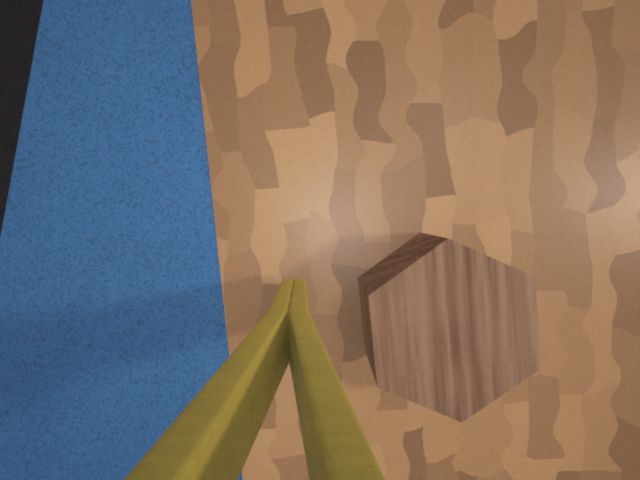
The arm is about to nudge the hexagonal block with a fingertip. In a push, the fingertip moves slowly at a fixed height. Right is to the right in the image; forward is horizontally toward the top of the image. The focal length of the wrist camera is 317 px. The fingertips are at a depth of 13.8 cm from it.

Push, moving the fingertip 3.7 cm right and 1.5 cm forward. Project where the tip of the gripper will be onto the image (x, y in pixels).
[379, 269]

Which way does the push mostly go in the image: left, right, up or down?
right

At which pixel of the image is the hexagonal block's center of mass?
[439, 318]

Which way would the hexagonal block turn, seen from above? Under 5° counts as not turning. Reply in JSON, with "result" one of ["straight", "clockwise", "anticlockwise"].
{"result": "clockwise"}
